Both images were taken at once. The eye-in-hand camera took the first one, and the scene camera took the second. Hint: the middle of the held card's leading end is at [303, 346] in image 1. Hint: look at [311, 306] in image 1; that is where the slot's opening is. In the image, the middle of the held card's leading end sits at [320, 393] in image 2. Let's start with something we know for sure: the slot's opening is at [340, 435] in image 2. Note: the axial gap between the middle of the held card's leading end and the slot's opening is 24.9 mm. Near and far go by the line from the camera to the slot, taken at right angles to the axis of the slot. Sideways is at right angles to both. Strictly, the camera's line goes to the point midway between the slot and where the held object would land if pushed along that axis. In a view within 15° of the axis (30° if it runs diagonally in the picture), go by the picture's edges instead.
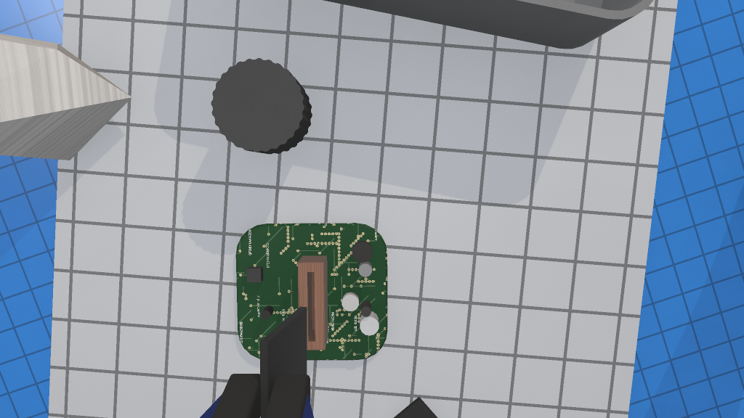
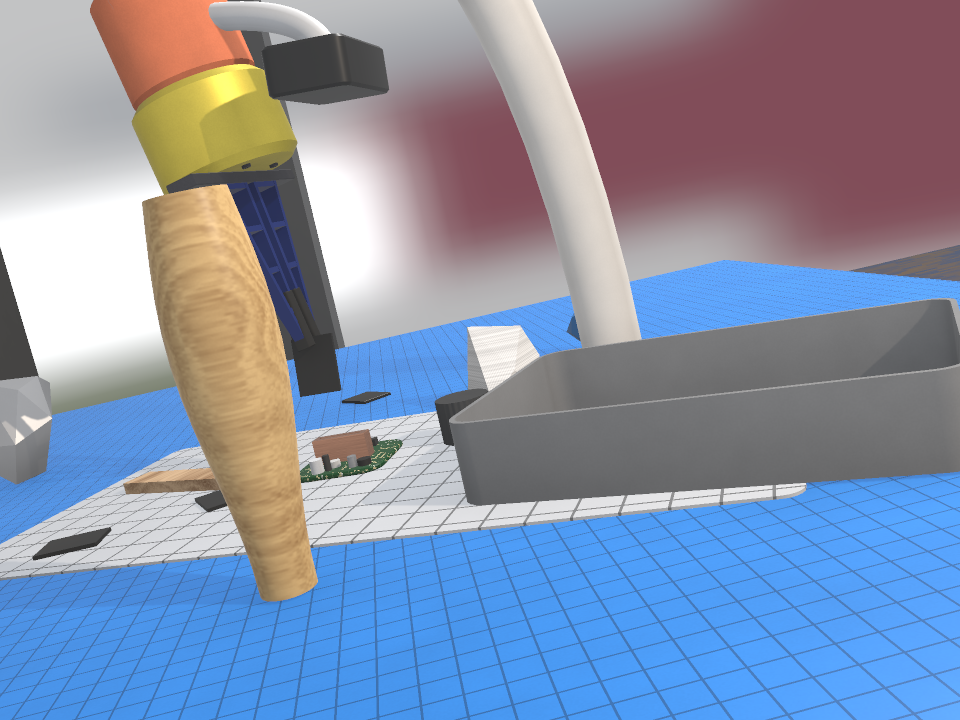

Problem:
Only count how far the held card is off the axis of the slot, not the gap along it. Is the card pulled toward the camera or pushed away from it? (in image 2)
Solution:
pushed
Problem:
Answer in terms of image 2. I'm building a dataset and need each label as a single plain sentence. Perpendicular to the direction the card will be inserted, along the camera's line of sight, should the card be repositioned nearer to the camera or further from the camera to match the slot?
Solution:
It should be repositioned nearer to the camera.
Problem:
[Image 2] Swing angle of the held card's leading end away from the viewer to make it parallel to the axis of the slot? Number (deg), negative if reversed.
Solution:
8
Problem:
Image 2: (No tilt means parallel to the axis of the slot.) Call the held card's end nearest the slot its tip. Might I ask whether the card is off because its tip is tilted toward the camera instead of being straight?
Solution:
Yes
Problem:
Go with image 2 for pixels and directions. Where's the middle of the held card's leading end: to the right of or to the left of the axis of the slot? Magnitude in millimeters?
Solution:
4.8 mm left
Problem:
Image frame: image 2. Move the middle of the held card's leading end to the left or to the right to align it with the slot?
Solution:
right
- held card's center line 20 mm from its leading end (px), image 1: [281, 372]
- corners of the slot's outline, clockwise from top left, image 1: [307, 272], [314, 272], [315, 341], [308, 341]
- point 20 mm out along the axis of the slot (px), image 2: [331, 400]
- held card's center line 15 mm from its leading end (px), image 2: [316, 366]
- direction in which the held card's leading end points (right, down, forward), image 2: [0.16, 0.99, 0.00]
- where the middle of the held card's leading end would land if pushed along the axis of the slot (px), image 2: [331, 436]
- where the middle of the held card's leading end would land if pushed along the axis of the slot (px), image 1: [312, 321]
